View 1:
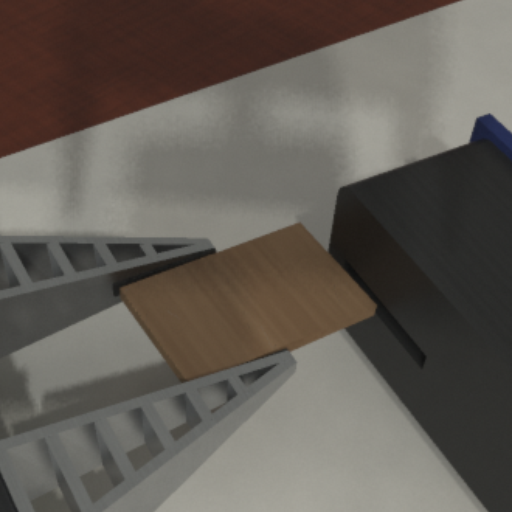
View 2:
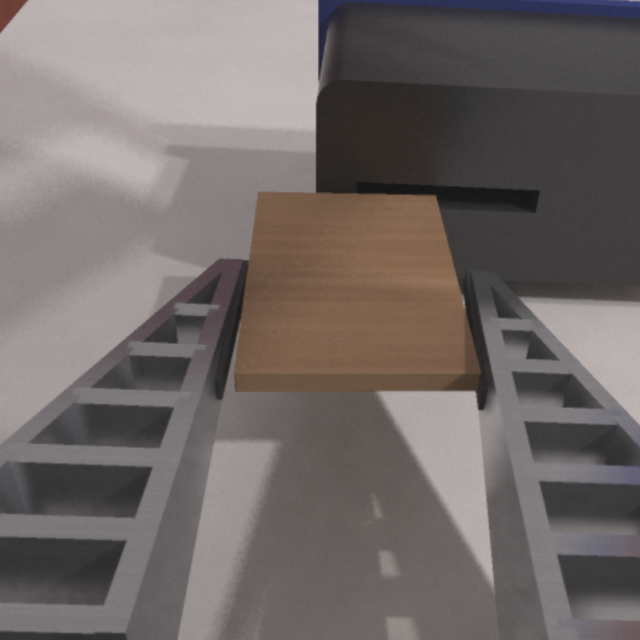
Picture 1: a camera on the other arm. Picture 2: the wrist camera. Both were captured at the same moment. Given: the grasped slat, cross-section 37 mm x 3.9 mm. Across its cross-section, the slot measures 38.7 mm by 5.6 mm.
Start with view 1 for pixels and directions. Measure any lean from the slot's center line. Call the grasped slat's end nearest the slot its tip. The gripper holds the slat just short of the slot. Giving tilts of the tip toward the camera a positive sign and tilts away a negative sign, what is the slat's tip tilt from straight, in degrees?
-5°

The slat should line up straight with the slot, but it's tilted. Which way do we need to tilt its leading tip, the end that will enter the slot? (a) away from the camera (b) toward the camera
b

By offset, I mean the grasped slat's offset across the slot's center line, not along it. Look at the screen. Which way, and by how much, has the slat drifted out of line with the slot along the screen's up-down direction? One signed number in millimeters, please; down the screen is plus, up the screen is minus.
-16.3 mm

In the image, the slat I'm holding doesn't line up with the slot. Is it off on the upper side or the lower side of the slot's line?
upper

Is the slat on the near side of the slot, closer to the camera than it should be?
No

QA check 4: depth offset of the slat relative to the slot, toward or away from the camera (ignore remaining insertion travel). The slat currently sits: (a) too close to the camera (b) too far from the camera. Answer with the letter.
b

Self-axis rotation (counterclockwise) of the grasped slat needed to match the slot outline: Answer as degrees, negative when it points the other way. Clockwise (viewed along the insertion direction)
+1

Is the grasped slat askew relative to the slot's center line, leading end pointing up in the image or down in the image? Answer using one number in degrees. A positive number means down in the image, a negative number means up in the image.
-1

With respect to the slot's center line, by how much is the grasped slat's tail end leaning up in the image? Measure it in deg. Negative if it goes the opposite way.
-1

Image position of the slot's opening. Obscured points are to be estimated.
(382, 312)

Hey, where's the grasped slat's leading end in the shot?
(336, 267)

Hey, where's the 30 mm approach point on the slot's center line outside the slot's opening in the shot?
(287, 351)

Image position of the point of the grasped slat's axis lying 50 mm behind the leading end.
(182, 328)

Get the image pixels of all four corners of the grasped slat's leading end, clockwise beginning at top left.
(300, 221), (377, 305), (374, 315), (298, 231)

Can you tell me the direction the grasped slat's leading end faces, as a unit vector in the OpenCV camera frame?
[0.83, -0.39, 0.39]

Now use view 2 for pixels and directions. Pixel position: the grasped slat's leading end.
(347, 201)

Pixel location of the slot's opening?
(447, 197)

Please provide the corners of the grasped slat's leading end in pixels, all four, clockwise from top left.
(258, 191), (435, 195), (433, 211), (258, 207)

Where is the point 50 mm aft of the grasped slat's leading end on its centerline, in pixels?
(356, 348)

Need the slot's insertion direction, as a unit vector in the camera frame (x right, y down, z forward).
[-0.01, -0.63, 0.78]

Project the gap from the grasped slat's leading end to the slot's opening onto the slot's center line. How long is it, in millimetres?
1.4 mm

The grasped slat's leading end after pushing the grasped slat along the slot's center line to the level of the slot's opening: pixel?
(347, 197)

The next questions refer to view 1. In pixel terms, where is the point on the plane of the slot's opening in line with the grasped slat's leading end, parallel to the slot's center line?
(340, 265)
